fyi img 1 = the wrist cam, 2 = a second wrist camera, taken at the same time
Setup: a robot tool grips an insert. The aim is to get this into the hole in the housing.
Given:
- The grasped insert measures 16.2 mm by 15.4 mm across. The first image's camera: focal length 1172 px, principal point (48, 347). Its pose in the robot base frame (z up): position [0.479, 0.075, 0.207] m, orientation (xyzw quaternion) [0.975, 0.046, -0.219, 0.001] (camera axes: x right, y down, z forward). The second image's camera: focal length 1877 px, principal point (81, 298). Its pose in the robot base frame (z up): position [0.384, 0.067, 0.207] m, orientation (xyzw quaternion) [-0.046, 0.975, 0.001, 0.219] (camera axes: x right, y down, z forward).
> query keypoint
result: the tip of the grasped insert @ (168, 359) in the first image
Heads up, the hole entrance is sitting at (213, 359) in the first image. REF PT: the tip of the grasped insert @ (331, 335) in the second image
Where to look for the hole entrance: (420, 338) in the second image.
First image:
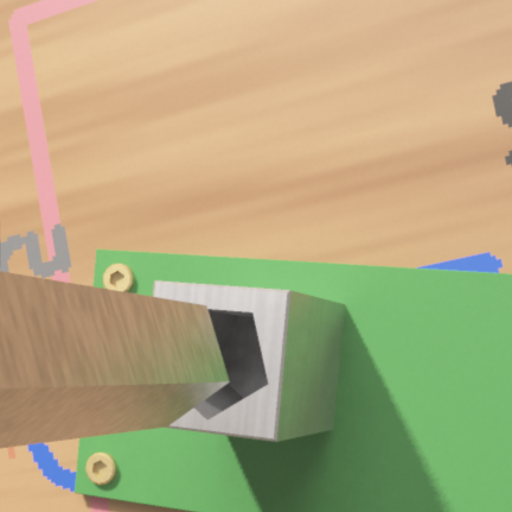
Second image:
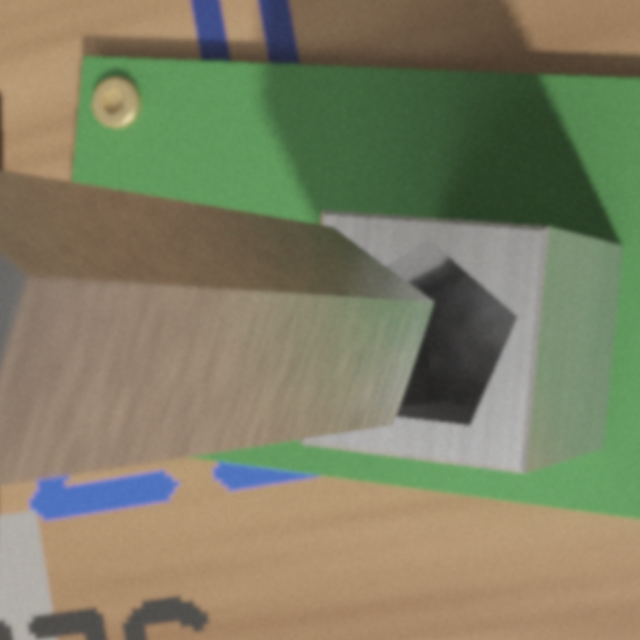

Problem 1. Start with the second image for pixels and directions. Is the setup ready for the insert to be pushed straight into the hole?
No. Twist the insert 5 degrees clockwise, as seen from its rear end. Shift the insert 1.0 mm towards the camera. Then guide it straight in.
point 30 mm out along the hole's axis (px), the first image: (139, 356)
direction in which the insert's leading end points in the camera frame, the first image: [0.43, 0.02, 0.90]
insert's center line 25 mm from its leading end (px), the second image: (217, 334)
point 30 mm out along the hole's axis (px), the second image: (314, 339)
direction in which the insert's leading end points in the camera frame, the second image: [0.43, 0.02, 0.90]
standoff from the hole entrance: 22.4 mm
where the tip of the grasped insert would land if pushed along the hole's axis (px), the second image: (408, 335)
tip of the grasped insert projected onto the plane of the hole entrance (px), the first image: (219, 361)
